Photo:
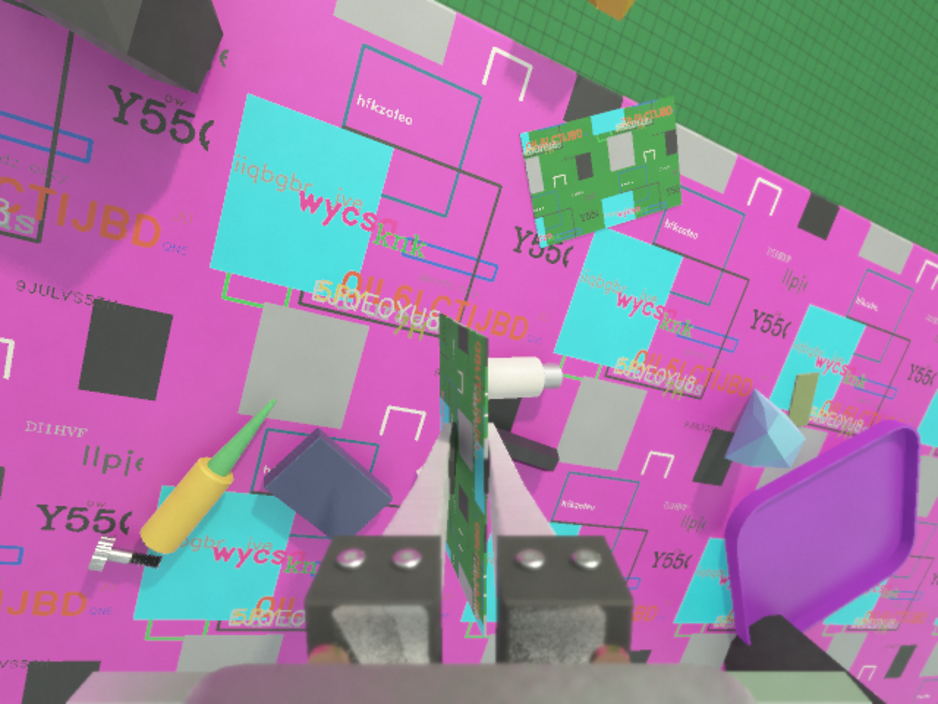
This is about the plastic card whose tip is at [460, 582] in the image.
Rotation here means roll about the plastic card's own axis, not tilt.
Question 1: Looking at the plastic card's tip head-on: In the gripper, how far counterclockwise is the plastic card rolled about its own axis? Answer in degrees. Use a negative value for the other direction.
-15.5
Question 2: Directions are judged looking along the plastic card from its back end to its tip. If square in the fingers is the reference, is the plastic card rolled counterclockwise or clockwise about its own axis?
counterclockwise
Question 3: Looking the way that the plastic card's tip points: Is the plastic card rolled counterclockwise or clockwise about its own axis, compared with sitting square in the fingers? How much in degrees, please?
counterclockwise, 15.5°
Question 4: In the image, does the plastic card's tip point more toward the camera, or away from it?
away
